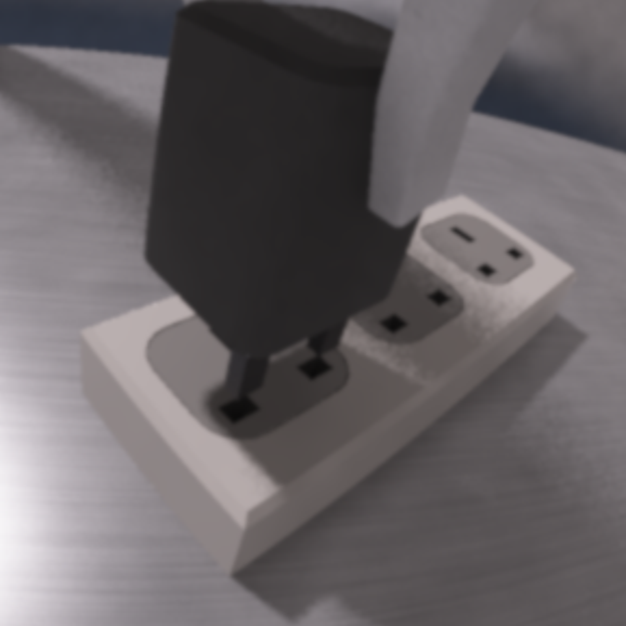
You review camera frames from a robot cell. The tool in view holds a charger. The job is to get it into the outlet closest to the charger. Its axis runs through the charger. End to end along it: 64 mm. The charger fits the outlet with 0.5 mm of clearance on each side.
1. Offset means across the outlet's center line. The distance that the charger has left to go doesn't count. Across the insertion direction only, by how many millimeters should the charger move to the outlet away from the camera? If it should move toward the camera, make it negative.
+1.6 mm
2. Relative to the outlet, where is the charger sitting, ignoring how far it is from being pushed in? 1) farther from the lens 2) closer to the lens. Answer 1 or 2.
2
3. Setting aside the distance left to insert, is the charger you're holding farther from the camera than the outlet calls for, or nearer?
Nearer
